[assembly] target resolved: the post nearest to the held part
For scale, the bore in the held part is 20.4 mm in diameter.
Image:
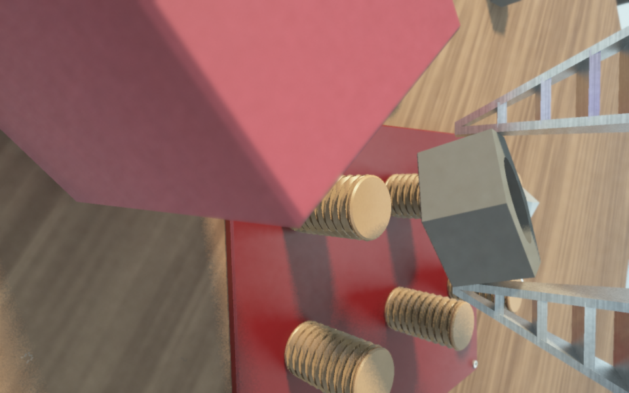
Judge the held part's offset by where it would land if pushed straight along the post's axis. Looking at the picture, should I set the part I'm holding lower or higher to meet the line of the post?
higher
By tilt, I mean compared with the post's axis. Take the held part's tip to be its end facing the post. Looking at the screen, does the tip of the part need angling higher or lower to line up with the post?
Higher
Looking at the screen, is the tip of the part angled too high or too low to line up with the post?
Too low
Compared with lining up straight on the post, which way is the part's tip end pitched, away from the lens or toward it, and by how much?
Toward the lens, 12°
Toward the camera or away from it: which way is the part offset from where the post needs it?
Away
